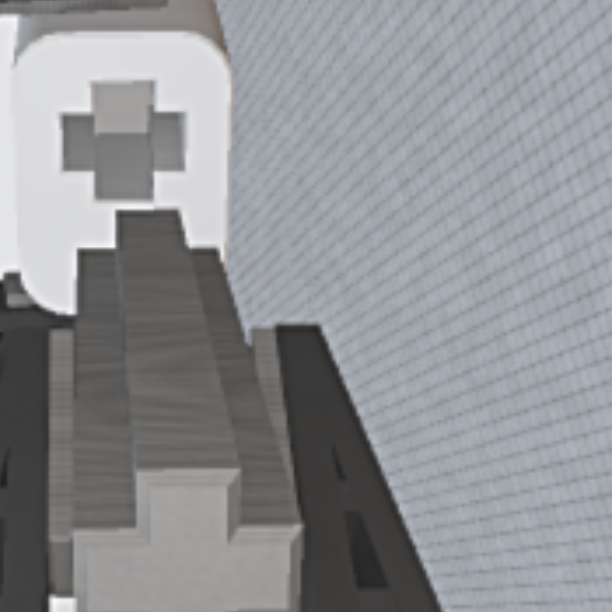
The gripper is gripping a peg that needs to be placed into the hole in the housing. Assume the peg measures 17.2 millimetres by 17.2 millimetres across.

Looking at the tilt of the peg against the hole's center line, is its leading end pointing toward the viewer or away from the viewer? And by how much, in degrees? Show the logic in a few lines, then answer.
Leading end at (147, 276)
50 mm back along its center line: (168, 433)
If it were straight, that would be at (166, 512)
The difference has a component of 74.1 px toward the viewer
At about 8.87 px/mm, that's 74.1 / 8.87 = 8.4 mm
Its tail end leans asin(8.4 / 50) = 10° that way, so its leading end points away from the viewer
=> Away, 10 deg
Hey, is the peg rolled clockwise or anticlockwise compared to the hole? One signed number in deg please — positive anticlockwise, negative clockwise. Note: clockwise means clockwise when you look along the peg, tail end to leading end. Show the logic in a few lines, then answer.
Across its leading end, its midline runs from (85, 277) to (208, 275)
Matched to the hole, that would run from (85, 277) to (208, 275)
So it's rolled about 0°
=> 0
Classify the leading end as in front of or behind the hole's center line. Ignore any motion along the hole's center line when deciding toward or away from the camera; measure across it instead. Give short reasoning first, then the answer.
Leading end at (147, 276), hole at (124, 143)
Gap along the axis ≈ 47.6 mm
Pushed straight in, it lands at (135, 133)
Its miss has a component of 9.8 px toward the viewer
Scale that way ≈ 6.46 px/mm
Offset = 9.8 / 6.46 = 1.5 mm
=> In front
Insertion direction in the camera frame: [-0.03, -0.59, 0.81]
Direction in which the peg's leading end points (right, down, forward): [-0.03, -0.44, 0.90]
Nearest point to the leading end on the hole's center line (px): (133, 288)
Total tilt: 10 deg
